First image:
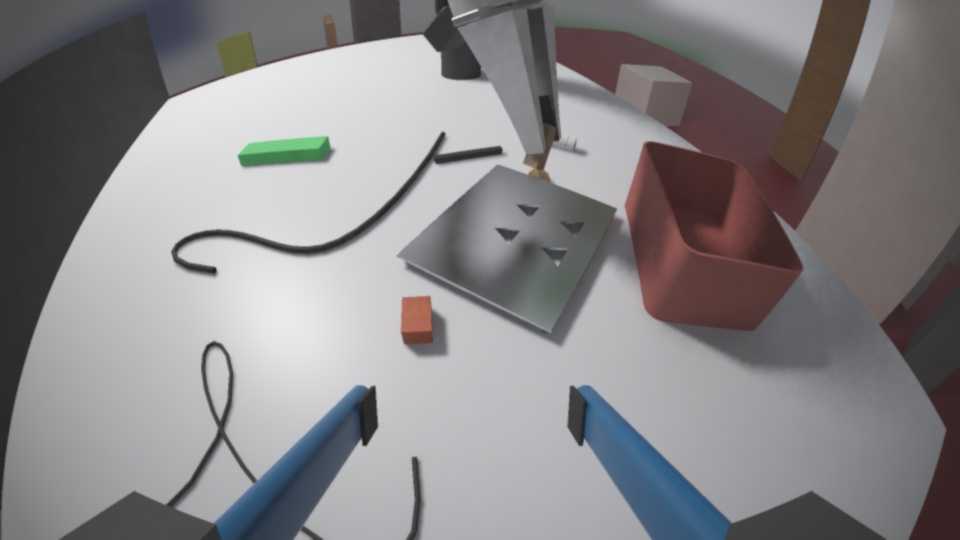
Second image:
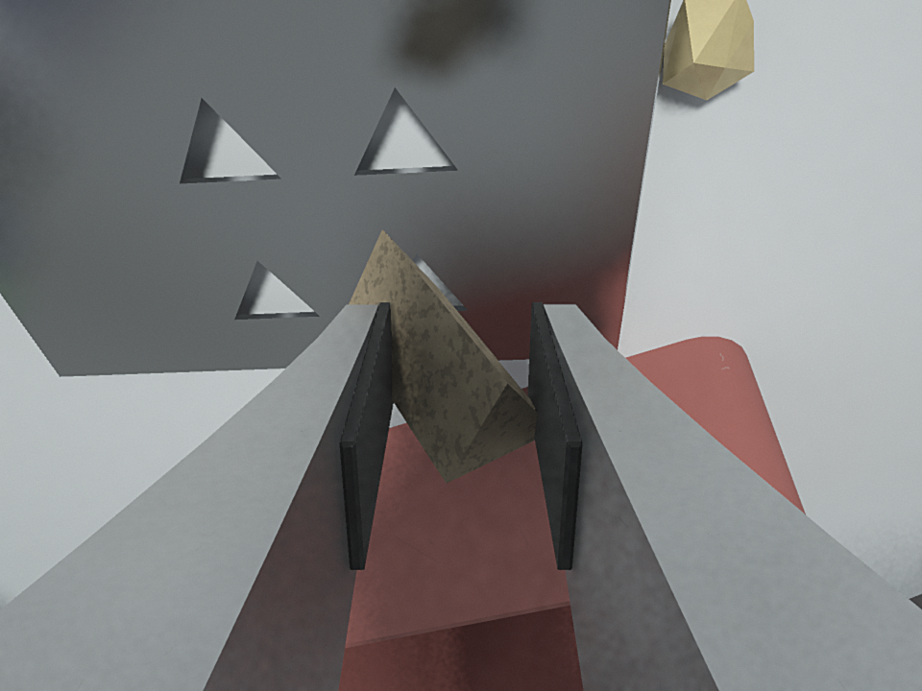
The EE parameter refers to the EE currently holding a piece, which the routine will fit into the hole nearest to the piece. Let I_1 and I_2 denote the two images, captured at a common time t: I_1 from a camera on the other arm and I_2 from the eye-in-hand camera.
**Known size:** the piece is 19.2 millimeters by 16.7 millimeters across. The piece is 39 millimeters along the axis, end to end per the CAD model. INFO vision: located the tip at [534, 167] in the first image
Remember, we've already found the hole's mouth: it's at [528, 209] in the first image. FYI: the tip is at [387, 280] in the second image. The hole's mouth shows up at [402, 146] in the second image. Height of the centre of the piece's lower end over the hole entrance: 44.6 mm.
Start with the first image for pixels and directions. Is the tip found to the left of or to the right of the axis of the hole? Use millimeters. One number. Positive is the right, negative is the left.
-0.5
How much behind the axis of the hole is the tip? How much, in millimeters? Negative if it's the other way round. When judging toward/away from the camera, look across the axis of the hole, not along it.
0.1
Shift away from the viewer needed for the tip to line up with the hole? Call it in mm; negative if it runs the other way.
-0.1
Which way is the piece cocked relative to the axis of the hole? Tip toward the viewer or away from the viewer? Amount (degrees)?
toward, 28°
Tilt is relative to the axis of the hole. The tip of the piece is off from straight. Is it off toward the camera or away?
toward
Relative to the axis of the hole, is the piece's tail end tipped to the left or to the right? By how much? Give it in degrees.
right, 11°
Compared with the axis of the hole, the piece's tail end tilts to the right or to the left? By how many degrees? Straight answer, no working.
right, 11°
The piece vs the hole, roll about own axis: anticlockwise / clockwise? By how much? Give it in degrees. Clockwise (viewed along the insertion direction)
clockwise, 3°
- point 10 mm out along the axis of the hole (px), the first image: [530, 200]
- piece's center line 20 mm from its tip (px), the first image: [541, 145]
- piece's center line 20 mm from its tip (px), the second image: [442, 351]
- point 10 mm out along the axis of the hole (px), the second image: [399, 171]
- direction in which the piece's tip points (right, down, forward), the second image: [-0.50, -0.63, 0.60]
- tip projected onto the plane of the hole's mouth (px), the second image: [401, 144]
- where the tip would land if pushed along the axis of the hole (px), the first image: [528, 209]
